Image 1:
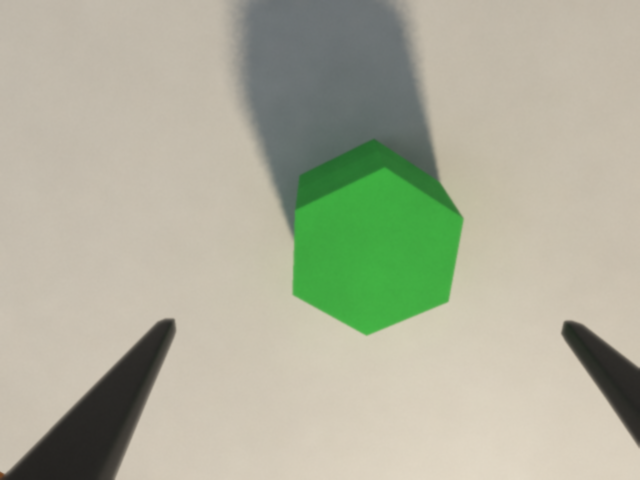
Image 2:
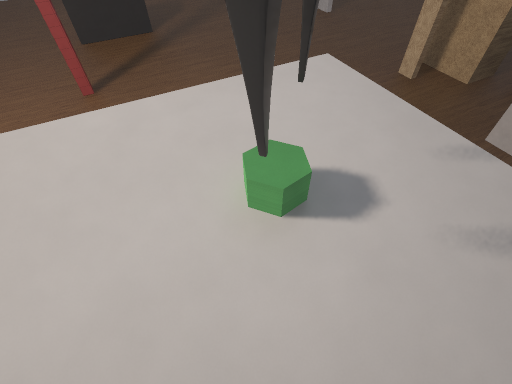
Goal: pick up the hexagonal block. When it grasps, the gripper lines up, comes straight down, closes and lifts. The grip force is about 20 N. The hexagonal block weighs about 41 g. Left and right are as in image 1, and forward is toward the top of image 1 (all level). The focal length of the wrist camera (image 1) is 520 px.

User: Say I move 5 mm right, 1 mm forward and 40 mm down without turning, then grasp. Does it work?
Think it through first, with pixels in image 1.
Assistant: Open fingertips: [230, 237] and [518, 239]
Their height above the table: 24 mm
Way in: clear.
The fingers overlap it by 4 mm from their tips.
Width at the pads: 42 mm
Once gripped, the pads press on it head-on.
Weight: about 41 g
Center of mass: [370, 235], 4 mm horizontally from the middle of where it's gripped
The pads can hold that.
Answer: Yes.

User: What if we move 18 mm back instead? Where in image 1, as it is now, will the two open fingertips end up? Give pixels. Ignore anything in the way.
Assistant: [185, 395] and [545, 397]

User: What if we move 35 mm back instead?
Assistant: [193, 454] and [532, 456]
